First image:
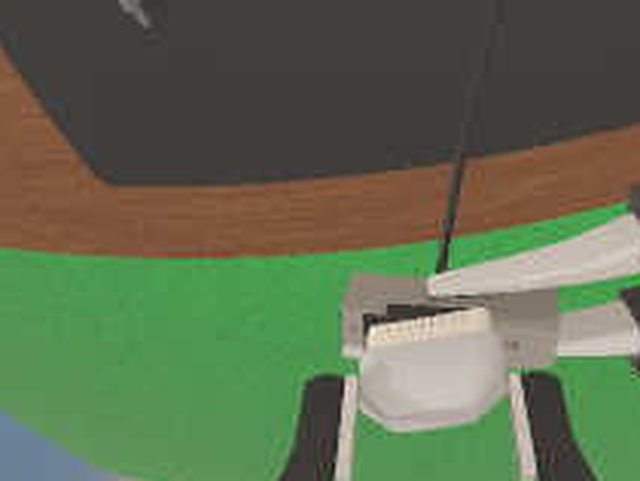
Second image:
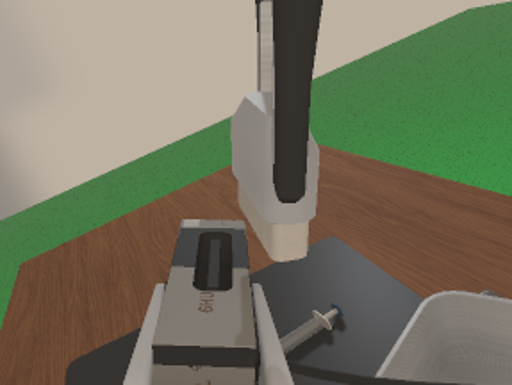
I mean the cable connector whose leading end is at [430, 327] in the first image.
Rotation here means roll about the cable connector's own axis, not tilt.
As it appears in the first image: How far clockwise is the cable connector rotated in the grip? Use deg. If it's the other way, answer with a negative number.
-14
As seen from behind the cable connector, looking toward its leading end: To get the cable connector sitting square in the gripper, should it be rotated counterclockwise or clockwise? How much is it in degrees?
14° clockwise
